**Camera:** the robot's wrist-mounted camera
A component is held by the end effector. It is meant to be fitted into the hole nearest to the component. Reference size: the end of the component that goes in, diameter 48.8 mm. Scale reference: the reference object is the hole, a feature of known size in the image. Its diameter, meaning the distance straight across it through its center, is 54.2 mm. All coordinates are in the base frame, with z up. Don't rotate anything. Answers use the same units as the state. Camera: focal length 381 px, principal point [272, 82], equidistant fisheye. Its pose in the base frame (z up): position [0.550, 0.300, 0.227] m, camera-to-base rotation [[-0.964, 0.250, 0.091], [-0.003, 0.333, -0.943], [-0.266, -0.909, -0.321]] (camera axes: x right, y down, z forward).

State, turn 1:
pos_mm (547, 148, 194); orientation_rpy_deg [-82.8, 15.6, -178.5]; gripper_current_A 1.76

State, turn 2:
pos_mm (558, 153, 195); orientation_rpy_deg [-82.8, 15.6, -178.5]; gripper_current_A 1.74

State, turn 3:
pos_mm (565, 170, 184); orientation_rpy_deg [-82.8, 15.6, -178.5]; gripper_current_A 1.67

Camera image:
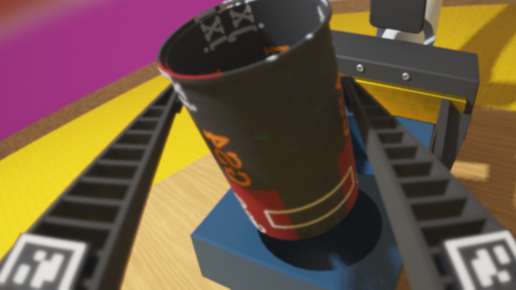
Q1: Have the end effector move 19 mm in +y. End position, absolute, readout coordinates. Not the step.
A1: (565, 189, 184)

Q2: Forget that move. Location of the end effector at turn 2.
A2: (558, 153, 195)
